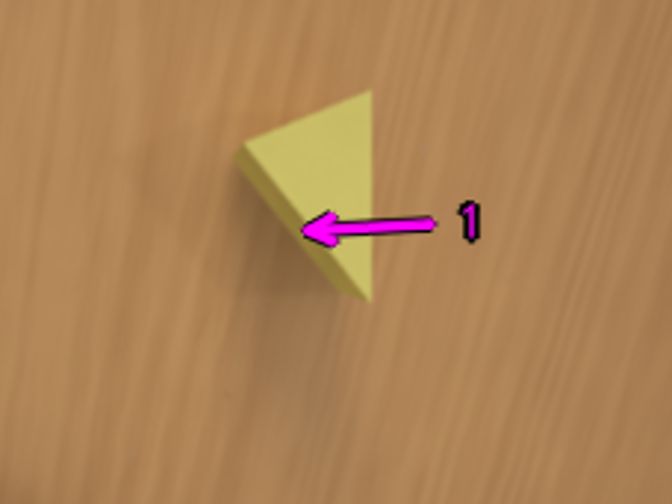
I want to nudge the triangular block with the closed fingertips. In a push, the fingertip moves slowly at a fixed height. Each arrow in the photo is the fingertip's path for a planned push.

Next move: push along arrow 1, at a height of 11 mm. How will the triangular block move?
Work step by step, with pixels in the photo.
The push goes from (430, 224) to (308, 230).
In the photo, it goes mostly left.
The center of mass is at (315, 185). Projected to the push's height, it's at (309, 187).
The push's line passes below the center of mass.
Pushing left, below the center of mass, turns it clockwise.
Answer: It slides, and turns clockwise by about 30° (seen from above).
